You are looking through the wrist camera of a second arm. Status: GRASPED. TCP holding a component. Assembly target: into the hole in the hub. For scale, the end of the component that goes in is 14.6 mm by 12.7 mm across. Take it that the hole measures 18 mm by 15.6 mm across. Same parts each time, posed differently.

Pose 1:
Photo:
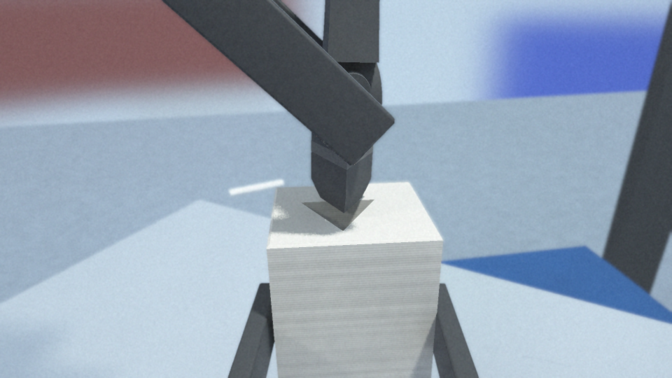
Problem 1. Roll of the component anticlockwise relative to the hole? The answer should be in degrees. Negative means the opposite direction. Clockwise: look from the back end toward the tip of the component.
0

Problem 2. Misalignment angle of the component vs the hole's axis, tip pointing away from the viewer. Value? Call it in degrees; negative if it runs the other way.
0

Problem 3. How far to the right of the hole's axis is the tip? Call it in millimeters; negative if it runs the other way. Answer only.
+0.6
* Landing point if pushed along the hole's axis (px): x=342, y=206
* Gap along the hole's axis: 1.1 mm

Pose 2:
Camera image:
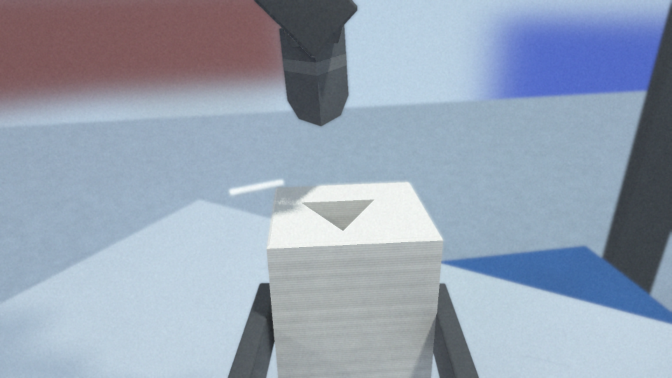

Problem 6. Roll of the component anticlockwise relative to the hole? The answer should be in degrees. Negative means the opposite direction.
0

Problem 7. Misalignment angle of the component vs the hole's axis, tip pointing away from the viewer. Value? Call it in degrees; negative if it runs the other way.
0

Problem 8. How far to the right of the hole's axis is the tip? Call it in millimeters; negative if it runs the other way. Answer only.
-4.0
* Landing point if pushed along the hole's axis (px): x=322, y=198
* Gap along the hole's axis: 19.6 mm

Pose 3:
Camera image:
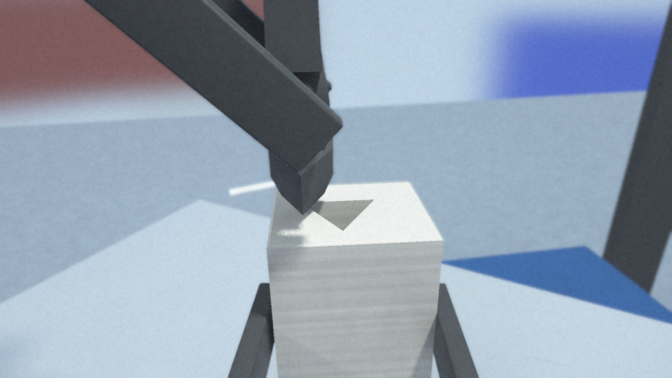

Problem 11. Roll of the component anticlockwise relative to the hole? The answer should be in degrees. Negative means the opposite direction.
0

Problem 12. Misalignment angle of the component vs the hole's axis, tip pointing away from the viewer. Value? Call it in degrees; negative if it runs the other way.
+8

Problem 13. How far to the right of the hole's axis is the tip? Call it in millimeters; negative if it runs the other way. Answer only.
-8.4
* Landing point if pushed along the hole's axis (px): x=303, y=212
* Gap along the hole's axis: 2.7 mm

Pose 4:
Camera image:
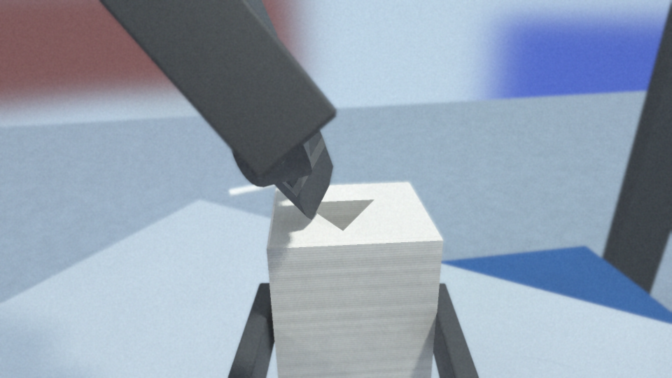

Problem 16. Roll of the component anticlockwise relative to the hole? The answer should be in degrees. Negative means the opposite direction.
0

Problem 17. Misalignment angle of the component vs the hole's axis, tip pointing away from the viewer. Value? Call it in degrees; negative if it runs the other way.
+25

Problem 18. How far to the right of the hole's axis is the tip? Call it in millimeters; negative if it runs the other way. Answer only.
-6.8
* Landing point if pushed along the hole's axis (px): x=310, y=212
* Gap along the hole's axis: 3.0 mm

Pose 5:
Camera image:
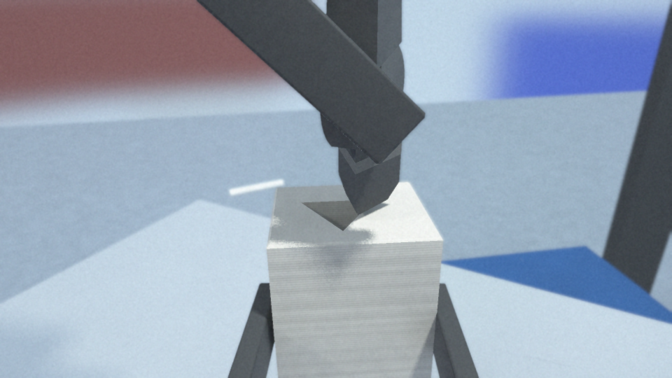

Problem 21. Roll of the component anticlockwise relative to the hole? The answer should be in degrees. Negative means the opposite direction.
-20

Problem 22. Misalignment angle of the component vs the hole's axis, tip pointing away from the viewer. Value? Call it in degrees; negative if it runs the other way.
+6

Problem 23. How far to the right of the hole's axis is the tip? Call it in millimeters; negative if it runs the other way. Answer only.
+5.6
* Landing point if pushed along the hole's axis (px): x=363, y=210
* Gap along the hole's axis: 2.0 mm

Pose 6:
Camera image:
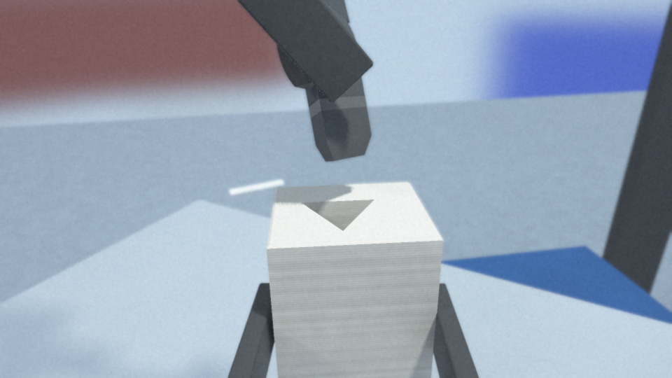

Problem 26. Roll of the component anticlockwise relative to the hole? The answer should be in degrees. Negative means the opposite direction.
-19

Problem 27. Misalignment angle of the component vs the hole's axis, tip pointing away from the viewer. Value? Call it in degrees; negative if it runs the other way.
-18

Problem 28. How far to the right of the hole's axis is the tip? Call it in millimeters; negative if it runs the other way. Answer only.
+0.6
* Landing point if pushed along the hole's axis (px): x=342, y=199
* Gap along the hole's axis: 10.4 mm

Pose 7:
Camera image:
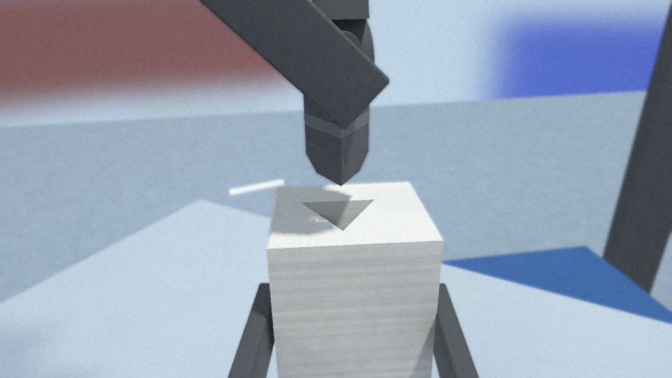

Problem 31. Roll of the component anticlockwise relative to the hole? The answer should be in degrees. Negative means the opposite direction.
0

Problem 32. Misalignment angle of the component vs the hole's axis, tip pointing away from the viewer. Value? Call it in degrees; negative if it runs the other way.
0

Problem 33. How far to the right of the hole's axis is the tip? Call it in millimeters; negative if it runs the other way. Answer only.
0.0
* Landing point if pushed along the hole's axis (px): x=339, y=210
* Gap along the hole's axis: 8.3 mm

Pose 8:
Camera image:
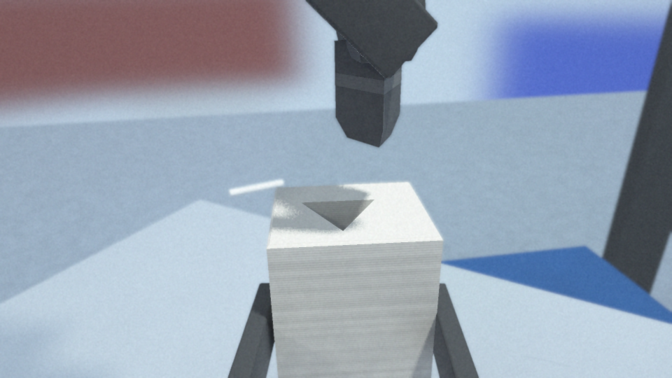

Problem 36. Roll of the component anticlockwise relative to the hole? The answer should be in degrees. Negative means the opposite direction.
+6

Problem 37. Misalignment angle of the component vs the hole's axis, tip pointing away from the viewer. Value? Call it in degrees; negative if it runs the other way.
0

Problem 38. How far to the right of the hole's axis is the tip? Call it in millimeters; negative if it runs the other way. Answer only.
+7.3
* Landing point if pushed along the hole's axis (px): x=371, y=211
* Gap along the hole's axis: 17.1 mm
